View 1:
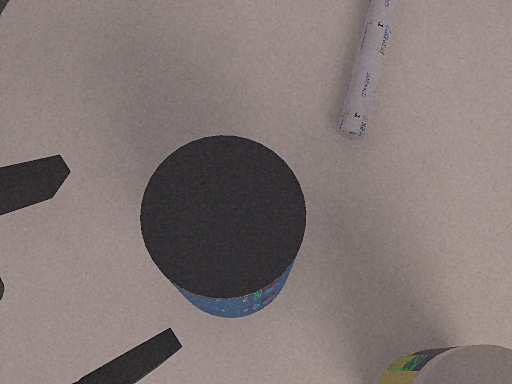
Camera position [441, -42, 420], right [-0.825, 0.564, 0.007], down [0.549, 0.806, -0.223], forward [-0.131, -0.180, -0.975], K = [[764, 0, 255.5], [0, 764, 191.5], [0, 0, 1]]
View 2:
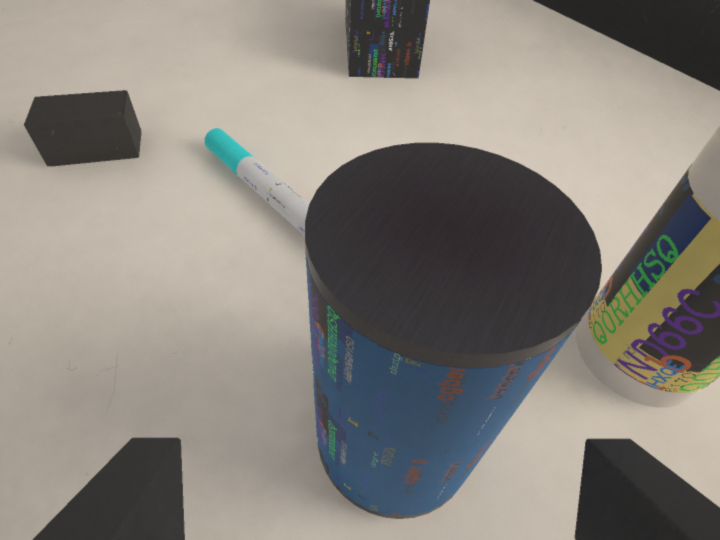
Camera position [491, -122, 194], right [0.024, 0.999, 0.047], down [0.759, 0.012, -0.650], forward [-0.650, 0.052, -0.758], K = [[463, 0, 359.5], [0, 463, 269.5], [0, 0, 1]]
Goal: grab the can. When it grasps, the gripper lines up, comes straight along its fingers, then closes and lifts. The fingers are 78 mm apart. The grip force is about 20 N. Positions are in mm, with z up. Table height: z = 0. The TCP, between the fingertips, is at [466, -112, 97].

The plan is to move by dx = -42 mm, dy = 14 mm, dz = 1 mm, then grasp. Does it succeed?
Yes.
